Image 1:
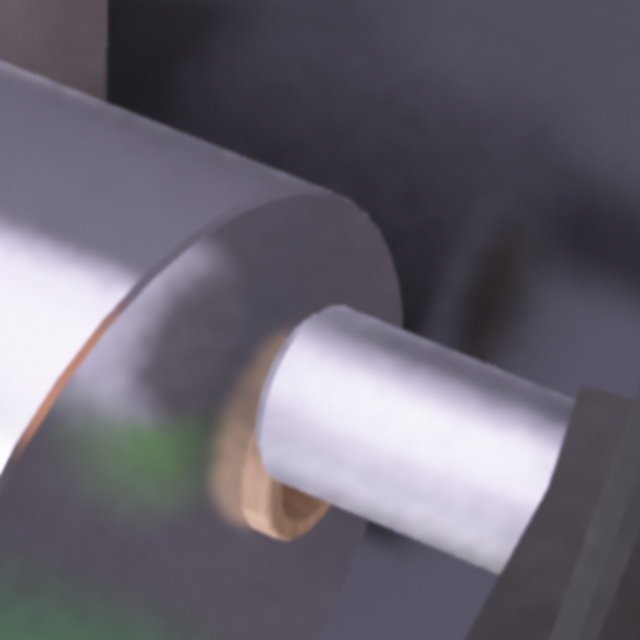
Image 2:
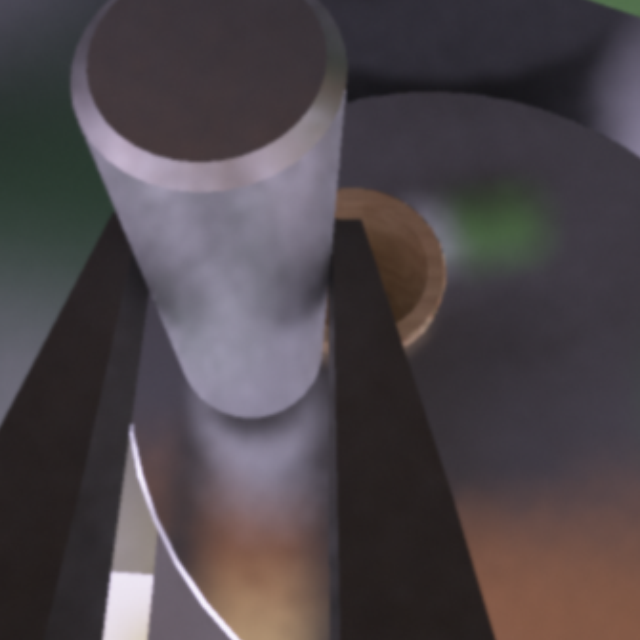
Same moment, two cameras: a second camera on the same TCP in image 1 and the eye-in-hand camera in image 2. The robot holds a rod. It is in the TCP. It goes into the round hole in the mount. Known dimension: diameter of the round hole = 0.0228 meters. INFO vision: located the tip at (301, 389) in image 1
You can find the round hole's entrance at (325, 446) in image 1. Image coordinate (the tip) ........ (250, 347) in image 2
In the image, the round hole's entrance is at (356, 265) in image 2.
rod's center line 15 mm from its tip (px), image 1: (417, 437)
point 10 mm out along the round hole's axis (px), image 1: (390, 473)
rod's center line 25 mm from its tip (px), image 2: (242, 292)
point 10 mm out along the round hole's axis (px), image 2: (360, 239)
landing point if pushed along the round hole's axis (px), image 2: (251, 353)
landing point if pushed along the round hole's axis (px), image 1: (279, 380)

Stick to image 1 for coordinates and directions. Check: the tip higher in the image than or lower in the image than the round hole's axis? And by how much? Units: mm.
5.5 mm higher

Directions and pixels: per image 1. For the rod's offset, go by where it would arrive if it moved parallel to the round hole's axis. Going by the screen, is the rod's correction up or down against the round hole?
The correction is down on the screen.

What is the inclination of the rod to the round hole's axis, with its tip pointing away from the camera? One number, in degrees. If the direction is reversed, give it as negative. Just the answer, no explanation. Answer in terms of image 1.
1

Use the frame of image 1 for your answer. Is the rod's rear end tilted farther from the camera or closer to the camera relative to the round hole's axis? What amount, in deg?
1° closer

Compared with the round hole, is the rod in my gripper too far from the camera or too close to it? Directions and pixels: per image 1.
It's too close to the camera.
